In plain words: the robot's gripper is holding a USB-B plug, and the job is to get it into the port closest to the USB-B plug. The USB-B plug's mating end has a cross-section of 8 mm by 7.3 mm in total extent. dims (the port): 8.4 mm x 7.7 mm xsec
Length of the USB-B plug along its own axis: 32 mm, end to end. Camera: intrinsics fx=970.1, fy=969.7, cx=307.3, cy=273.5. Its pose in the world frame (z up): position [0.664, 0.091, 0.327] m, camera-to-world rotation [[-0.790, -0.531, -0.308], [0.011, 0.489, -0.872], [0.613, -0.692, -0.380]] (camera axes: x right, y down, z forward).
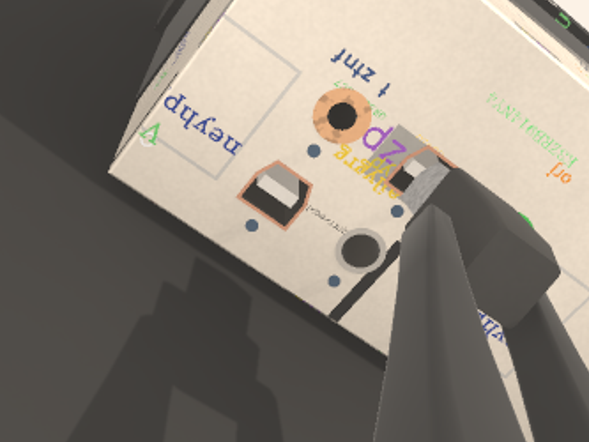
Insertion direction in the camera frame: [-0.01, -0.49, 0.87]
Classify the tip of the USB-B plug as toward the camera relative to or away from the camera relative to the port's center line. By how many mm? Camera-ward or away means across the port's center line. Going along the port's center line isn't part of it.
0 mm
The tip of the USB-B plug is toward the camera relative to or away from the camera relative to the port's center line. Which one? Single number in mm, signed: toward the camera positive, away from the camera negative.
0
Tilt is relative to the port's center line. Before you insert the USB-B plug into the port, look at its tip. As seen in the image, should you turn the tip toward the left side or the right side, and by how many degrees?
The right side, 8.5 degrees
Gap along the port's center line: 4 mm
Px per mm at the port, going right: 6.7
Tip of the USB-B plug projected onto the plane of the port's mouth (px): [432, 179]
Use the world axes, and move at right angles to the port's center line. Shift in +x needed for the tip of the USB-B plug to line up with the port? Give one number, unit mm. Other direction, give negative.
1
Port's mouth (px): [426, 178]
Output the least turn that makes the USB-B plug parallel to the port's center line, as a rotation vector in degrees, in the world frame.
[-9, 0, -2]
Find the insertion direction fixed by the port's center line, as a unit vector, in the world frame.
[0.00, -1.00, 0.00]
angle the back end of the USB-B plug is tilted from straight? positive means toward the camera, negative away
+2.9°
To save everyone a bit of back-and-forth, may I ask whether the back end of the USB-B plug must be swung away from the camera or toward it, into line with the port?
Away
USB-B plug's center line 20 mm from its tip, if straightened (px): [456, 256]
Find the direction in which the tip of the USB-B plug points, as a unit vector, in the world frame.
[0.04, -0.99, -0.15]
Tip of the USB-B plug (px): [436, 191]
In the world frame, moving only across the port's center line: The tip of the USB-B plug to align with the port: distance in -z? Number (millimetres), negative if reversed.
1
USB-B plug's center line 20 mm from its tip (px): [476, 241]
